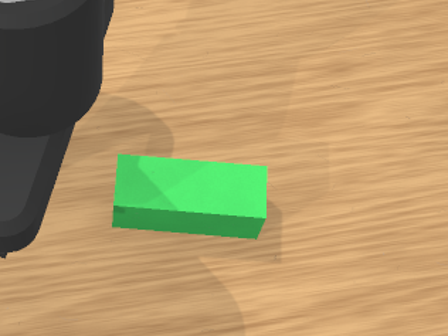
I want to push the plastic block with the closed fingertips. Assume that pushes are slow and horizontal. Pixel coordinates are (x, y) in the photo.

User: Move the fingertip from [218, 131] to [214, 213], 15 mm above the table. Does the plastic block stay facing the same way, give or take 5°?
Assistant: No.
